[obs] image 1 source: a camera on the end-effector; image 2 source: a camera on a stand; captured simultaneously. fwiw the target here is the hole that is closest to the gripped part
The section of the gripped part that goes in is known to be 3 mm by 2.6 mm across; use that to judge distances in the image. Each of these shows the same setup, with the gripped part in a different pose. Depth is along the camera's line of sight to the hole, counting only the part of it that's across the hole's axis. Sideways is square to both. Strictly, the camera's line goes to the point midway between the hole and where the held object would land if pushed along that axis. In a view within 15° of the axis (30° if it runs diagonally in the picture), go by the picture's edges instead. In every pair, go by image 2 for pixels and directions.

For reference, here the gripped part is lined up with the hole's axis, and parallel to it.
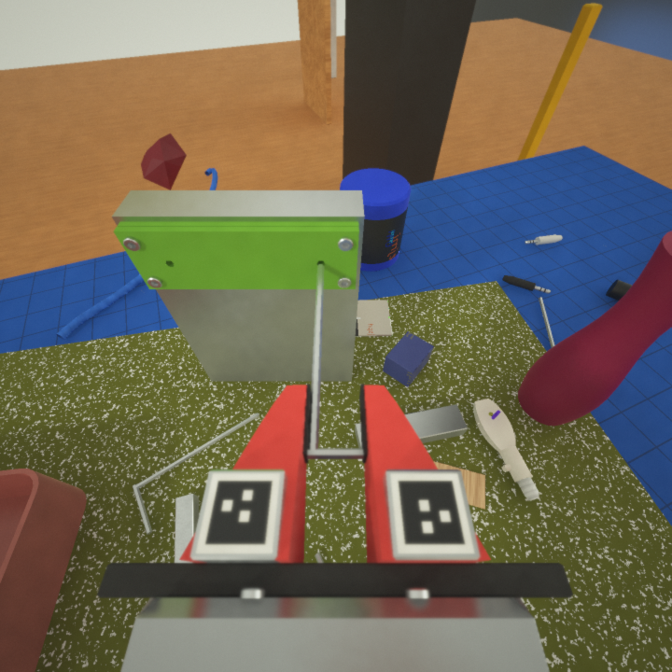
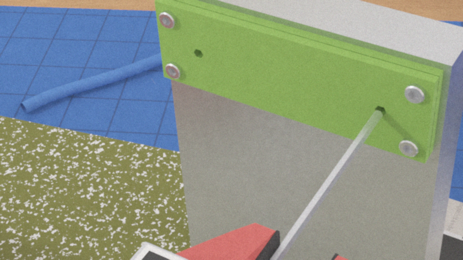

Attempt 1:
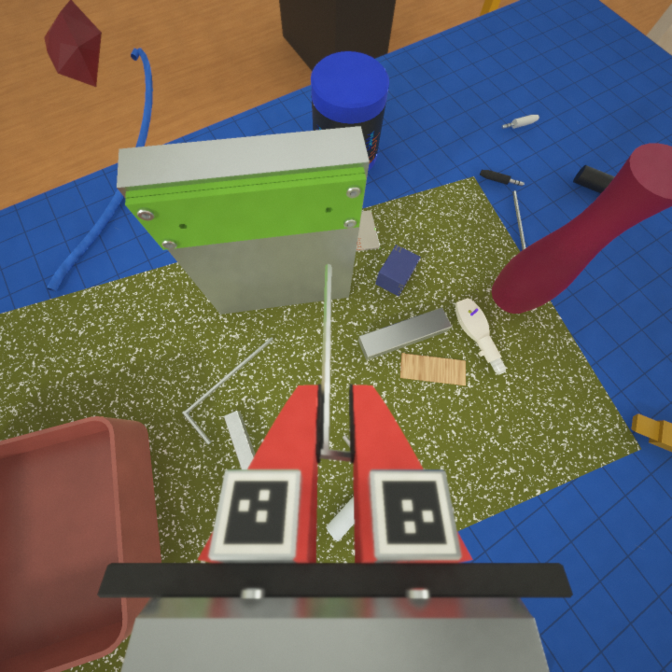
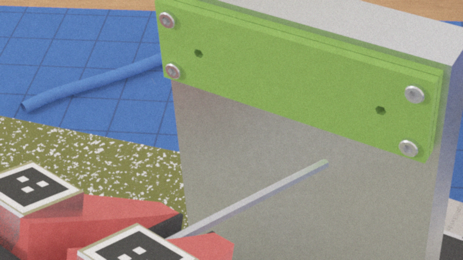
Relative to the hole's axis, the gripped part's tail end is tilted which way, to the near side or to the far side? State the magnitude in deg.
near side, 14°

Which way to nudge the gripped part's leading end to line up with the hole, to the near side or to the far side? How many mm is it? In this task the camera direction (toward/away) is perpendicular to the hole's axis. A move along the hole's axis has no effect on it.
near side, 1.7 mm

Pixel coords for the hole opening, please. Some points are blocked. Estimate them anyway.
(380, 110)

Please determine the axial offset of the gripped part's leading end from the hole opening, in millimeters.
30.1 mm

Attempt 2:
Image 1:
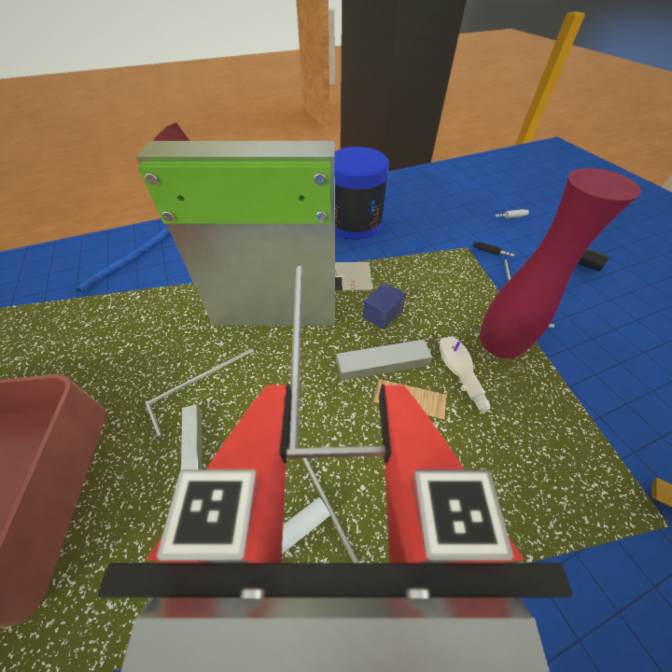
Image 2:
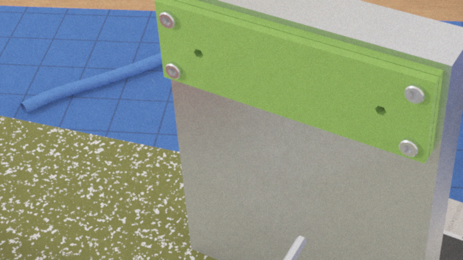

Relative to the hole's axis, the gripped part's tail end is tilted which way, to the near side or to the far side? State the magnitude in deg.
near side, 1°

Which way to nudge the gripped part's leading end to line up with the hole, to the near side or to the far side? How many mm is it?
far side, 1.0 mm

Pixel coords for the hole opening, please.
(380, 110)

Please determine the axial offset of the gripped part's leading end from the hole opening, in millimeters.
59.9 mm
